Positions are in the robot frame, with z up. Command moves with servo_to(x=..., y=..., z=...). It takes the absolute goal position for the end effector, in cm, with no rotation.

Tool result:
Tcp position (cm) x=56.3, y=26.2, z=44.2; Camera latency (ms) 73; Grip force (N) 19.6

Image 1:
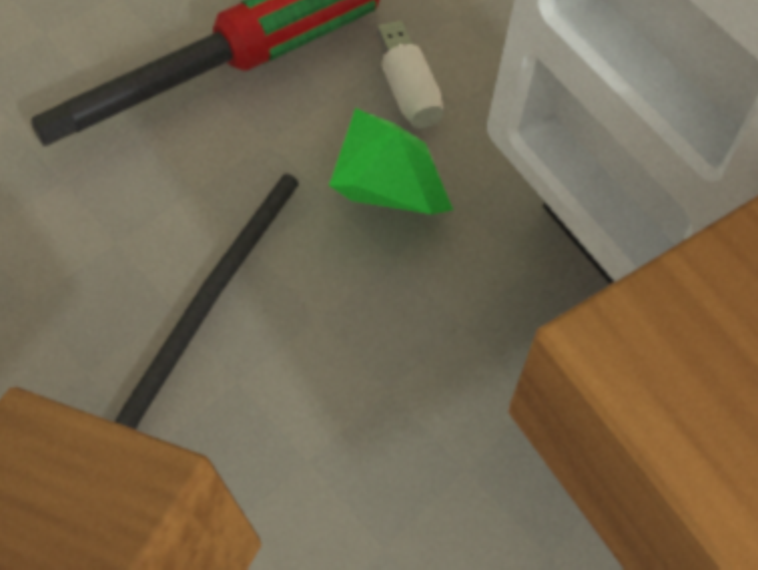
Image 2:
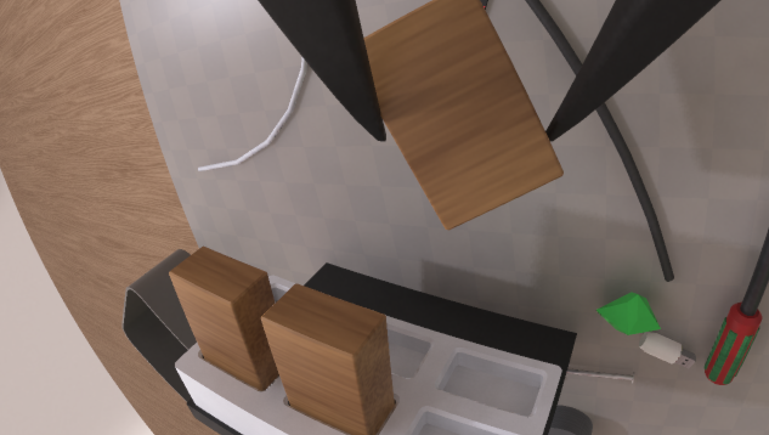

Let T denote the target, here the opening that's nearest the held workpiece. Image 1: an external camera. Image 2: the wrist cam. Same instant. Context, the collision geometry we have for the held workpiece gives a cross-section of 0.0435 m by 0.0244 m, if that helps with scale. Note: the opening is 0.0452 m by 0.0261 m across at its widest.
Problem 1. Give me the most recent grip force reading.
19.6 N
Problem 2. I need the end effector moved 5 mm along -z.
servo_to(x=56.3, y=26.2, z=43.7)
